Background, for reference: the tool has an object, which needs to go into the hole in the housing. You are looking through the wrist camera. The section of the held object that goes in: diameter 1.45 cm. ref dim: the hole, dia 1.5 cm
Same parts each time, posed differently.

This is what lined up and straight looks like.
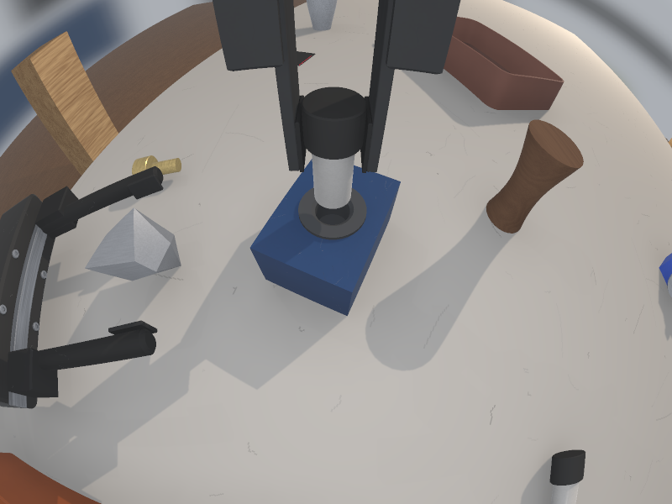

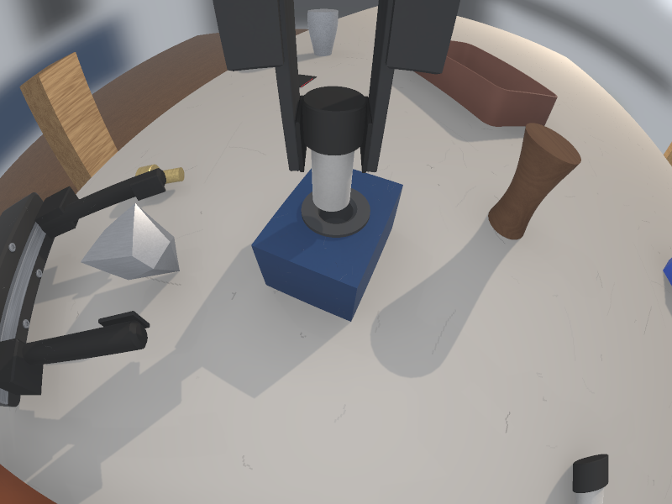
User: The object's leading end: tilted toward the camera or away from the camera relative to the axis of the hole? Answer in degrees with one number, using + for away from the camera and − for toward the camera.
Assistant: +1

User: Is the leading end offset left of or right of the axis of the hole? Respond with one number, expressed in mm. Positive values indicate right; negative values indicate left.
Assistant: -2

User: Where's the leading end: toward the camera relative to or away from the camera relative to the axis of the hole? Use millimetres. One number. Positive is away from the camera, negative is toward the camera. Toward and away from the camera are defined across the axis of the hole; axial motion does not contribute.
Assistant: -3

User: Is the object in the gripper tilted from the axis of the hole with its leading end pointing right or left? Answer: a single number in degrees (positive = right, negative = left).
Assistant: -1

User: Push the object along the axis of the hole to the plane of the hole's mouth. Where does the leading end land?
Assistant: (331, 212)

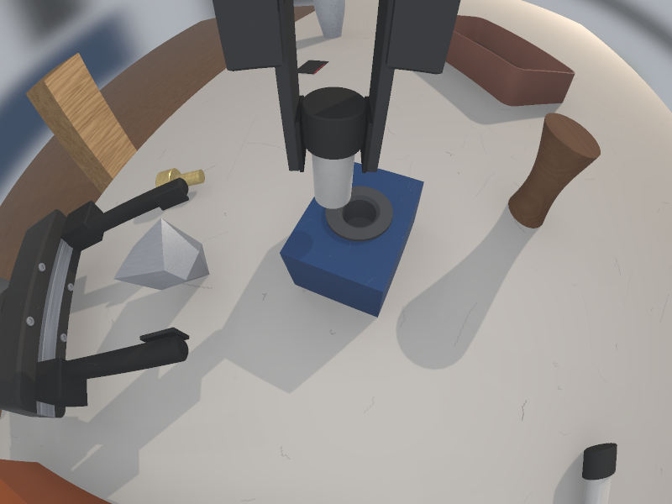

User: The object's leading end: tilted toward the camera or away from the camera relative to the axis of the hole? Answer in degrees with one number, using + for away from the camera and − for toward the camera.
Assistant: +2

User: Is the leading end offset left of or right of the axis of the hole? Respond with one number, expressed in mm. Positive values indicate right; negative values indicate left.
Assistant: -10

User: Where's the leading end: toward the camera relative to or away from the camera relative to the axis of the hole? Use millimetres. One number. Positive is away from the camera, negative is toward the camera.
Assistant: 0

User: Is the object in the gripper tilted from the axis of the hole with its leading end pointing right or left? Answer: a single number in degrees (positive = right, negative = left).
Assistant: -5

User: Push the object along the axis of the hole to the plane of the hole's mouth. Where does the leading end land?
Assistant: (334, 212)

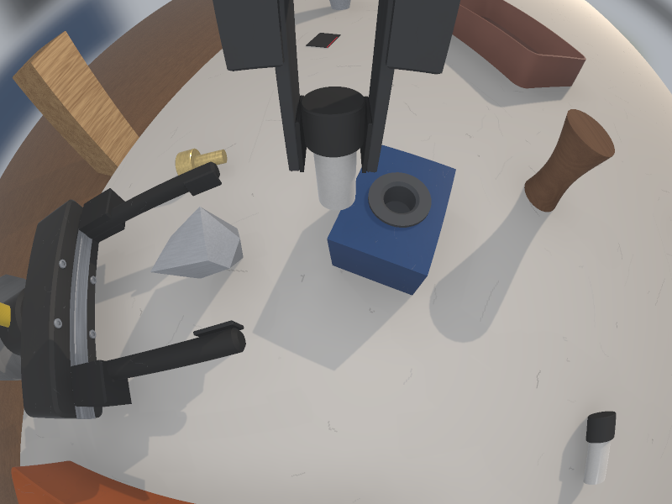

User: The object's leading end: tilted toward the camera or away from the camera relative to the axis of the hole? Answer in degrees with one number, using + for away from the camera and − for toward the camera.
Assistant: -9

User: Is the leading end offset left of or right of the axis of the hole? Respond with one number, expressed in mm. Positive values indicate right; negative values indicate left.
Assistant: -26

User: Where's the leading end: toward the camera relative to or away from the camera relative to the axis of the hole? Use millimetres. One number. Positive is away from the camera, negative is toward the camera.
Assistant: -11

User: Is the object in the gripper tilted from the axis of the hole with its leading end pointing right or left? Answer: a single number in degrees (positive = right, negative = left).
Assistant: 0

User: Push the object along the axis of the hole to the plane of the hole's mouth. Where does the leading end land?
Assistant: (338, 213)

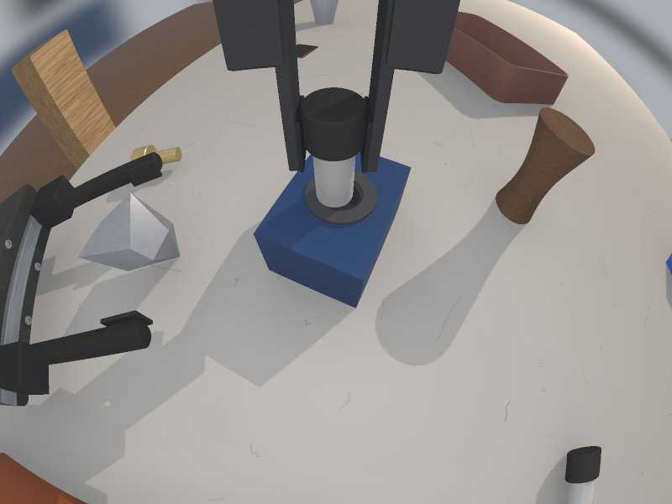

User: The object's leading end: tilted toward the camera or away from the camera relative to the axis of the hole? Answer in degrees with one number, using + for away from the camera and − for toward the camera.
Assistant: +3

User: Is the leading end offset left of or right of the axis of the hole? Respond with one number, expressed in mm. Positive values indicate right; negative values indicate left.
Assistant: -3

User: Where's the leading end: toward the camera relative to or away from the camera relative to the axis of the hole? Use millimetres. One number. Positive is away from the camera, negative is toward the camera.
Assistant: 0

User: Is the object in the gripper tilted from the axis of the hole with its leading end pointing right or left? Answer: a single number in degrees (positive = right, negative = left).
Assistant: +1

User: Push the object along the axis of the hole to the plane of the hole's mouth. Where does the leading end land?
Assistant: (334, 193)

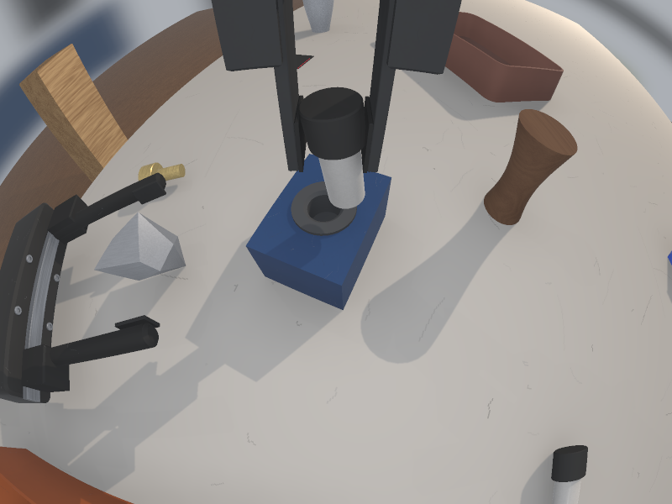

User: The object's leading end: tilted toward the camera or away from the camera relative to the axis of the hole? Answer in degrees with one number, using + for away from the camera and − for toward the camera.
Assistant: 0

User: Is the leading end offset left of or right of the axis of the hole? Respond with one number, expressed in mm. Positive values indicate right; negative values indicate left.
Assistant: +10

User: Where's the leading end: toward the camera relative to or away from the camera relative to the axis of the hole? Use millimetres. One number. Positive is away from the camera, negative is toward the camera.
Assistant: -4

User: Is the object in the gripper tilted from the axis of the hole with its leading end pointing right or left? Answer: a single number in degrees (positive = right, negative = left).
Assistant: +6

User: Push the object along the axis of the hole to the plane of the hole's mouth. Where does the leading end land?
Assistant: (347, 212)

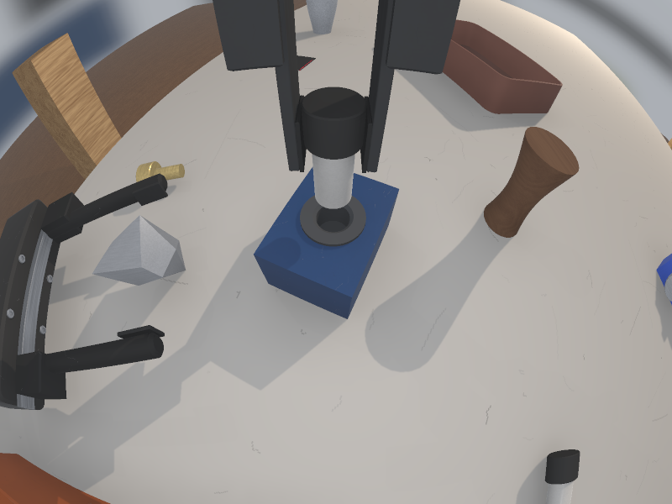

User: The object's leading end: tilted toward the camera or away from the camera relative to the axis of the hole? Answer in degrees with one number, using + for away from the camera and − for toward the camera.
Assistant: 0

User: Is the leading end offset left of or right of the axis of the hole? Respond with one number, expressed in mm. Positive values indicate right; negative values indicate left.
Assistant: 0

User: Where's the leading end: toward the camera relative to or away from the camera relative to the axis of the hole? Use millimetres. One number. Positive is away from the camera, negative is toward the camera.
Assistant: 0

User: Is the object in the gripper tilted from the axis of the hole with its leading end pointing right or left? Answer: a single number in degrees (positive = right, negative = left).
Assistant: 0

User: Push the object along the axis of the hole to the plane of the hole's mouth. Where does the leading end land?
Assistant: (333, 215)

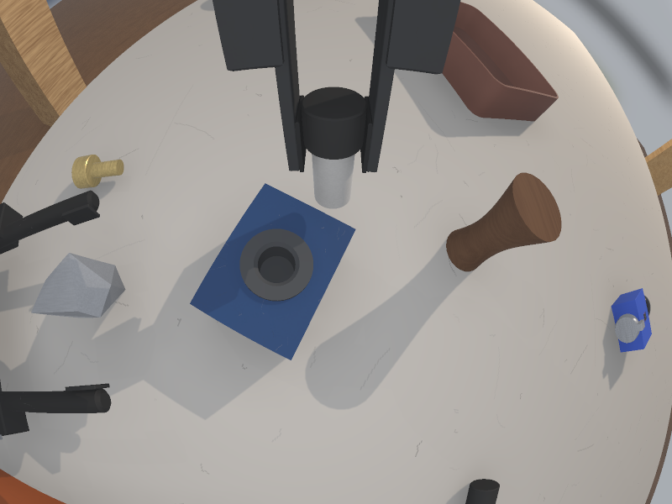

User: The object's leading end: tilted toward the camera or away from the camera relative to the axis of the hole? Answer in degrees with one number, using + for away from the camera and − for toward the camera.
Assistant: -9

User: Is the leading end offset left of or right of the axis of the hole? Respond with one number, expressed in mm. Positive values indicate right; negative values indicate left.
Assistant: +16

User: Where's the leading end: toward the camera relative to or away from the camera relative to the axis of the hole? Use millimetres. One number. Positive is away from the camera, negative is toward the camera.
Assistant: +30

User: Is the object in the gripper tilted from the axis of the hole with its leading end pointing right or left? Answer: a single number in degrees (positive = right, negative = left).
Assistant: +11

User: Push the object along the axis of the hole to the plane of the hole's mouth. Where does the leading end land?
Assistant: (328, 205)
